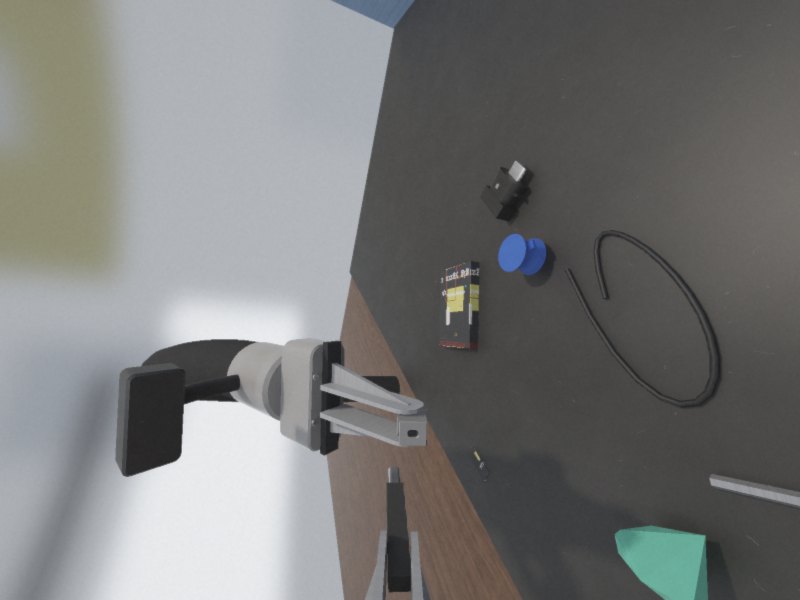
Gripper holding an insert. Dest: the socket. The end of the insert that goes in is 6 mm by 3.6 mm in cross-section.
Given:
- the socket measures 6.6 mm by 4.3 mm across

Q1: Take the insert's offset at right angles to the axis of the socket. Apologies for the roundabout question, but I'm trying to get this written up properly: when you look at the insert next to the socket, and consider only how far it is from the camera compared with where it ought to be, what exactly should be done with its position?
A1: Move it closer to the camera

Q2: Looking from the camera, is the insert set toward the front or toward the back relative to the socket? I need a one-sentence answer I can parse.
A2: It is set toward the back.

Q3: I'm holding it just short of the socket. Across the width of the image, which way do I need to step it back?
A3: To the right.

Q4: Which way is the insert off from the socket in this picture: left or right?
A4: left

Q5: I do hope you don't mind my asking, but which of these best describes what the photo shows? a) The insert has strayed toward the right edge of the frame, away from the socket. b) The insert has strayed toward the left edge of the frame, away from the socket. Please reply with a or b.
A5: b

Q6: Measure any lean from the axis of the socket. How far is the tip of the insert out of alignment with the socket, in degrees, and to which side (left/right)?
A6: 3.4 degrees, left

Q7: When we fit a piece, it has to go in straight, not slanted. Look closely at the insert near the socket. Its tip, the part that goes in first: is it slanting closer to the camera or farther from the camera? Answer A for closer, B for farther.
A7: A

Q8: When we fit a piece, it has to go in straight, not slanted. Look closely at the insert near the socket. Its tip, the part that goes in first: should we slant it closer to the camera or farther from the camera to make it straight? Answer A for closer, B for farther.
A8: B
